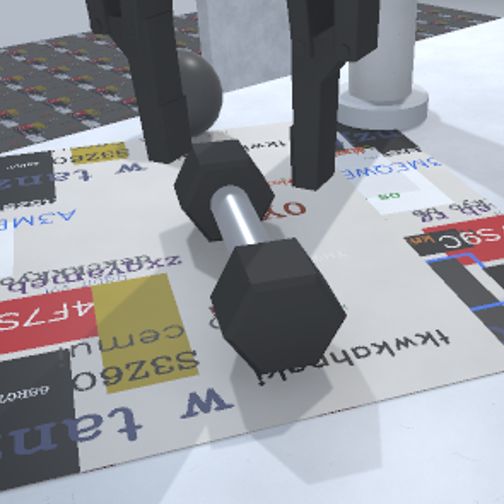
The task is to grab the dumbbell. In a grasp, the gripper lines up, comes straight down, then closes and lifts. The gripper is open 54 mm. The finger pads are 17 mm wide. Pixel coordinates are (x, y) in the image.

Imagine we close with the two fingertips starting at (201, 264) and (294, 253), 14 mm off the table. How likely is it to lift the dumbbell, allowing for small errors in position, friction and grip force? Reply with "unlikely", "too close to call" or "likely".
likely
